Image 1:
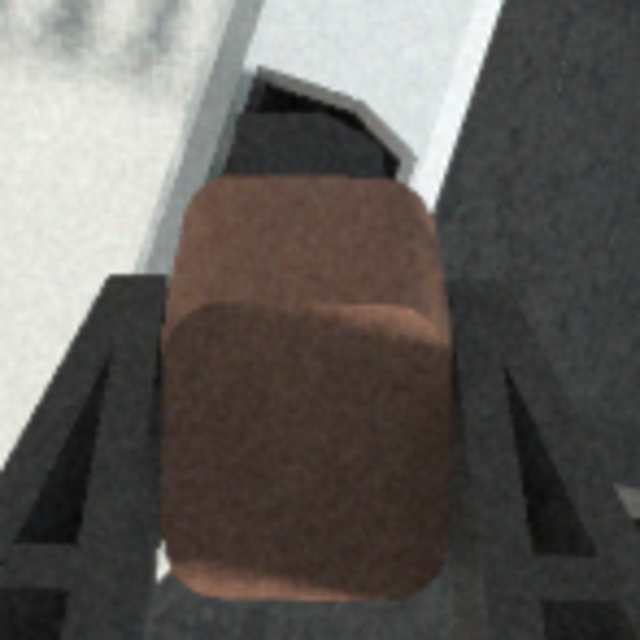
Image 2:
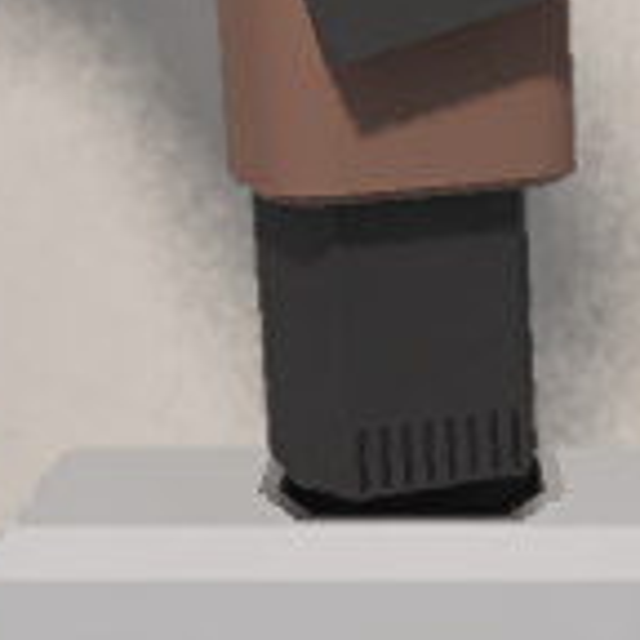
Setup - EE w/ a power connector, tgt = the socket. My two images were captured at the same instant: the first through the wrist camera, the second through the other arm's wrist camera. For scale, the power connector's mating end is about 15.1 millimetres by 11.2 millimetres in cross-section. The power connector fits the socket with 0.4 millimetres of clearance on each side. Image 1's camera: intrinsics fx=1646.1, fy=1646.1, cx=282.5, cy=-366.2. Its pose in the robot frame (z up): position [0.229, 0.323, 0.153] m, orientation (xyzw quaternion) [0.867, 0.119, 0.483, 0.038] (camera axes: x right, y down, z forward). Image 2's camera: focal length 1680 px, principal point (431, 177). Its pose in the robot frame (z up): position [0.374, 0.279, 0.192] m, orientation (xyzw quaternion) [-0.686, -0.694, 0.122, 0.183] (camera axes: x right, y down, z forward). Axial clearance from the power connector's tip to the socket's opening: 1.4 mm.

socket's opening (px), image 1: (307, 202)
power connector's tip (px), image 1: (308, 207)
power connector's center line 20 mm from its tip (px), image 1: (307, 324)
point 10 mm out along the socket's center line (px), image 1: (308, 247)
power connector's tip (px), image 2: (412, 462)
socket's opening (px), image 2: (411, 484)
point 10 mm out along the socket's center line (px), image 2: (411, 319)
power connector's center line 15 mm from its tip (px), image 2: (399, 213)
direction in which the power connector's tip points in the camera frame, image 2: [0.05, 0.99, 0.12]
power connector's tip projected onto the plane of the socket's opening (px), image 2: (412, 485)
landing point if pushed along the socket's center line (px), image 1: (308, 202)
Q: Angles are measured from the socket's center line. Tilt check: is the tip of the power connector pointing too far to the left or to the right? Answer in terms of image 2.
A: right
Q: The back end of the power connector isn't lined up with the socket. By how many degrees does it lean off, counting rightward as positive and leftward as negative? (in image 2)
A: -3°
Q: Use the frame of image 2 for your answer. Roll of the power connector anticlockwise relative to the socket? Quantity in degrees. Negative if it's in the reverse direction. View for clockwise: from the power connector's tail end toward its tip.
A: 18
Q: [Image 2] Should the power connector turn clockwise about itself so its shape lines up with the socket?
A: yes
